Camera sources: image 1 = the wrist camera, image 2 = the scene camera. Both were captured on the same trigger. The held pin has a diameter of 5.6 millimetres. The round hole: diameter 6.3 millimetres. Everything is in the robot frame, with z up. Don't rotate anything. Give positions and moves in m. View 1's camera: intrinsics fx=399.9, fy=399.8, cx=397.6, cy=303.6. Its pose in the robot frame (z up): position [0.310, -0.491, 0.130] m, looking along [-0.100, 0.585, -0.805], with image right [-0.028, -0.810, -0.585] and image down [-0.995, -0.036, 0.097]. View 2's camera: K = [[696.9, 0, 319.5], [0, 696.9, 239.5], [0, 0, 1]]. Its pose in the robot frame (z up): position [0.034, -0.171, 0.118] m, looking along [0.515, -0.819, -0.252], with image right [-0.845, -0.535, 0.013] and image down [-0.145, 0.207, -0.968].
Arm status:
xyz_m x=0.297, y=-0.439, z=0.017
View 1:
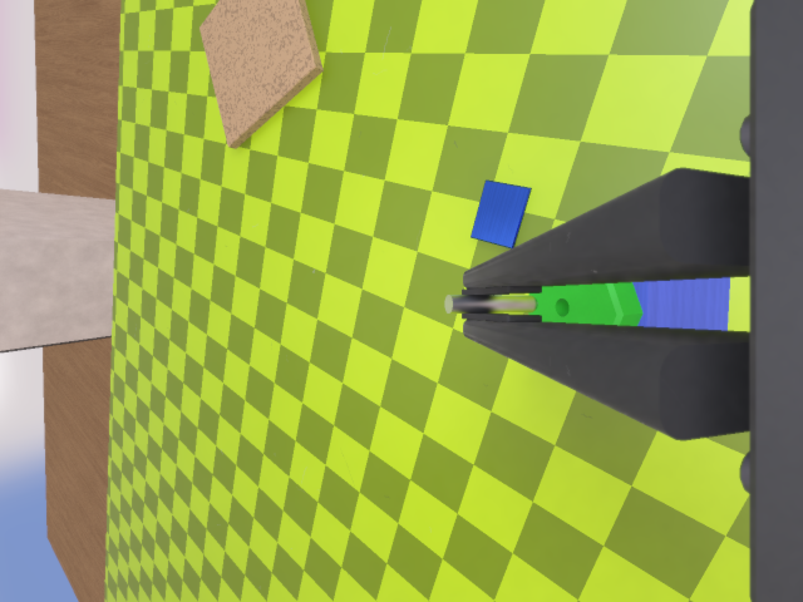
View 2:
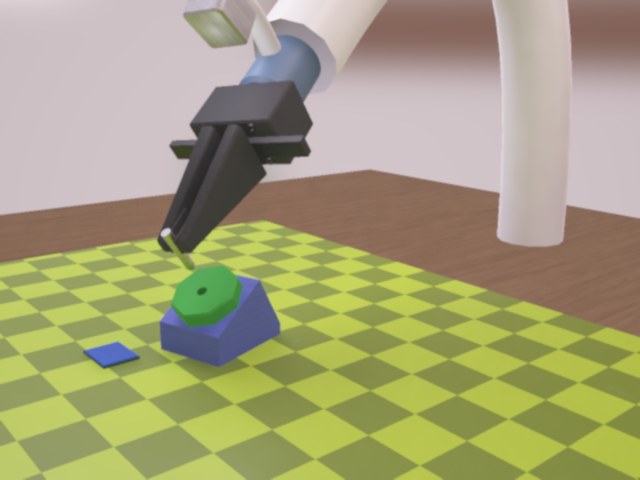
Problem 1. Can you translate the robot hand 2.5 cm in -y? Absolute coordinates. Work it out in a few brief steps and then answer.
Now at x=0.297, y=-0.439, z=0.017
Move by x=0.000, y=-0.025, z=0.000
x: 0.297 + 0.000 = 0.297
y: -0.439 - 0.025 = -0.464
z: 0.017 + 0.000 = 0.017
=> x=0.297, y=-0.464, z=0.017
